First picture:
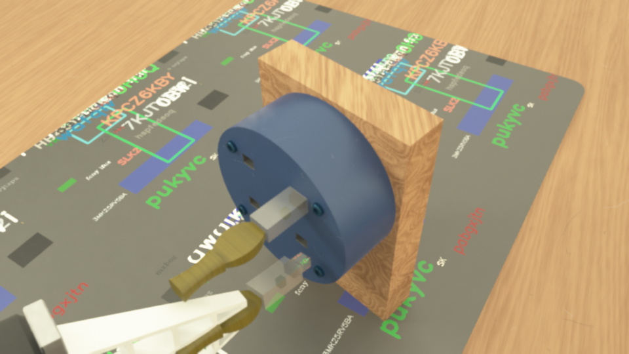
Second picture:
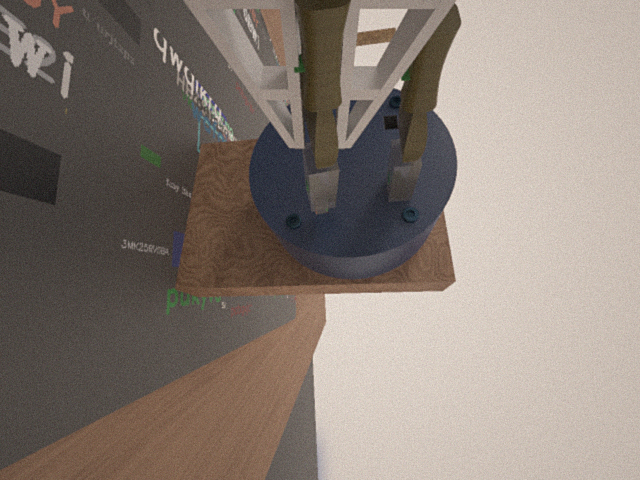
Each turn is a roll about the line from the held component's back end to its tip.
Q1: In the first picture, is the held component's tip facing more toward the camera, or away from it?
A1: Away
